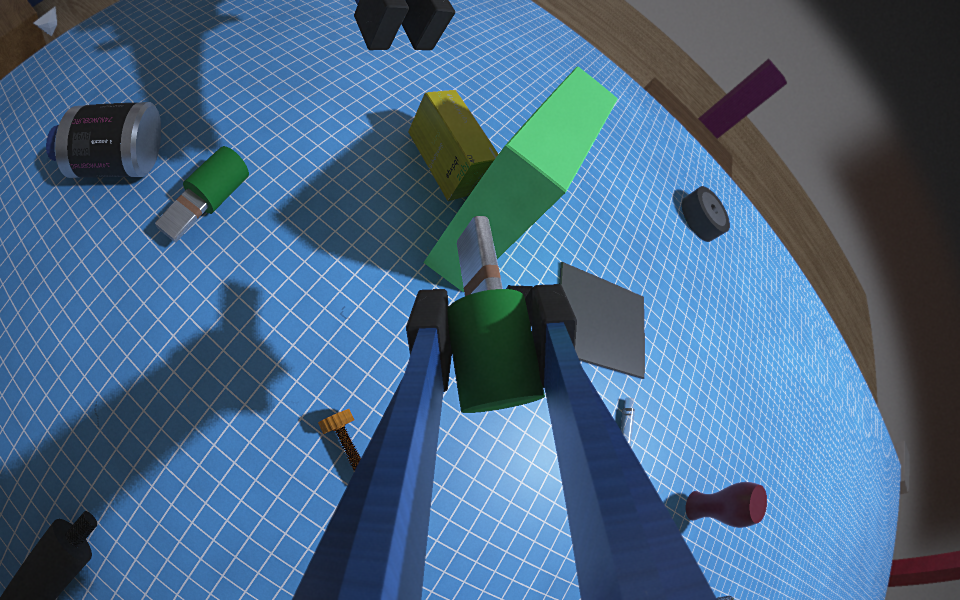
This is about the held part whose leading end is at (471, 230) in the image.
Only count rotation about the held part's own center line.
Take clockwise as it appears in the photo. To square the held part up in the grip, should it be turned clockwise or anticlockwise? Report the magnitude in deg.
25.8° anticlockwise

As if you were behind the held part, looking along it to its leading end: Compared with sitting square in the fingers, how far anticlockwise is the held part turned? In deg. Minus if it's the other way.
-25.8
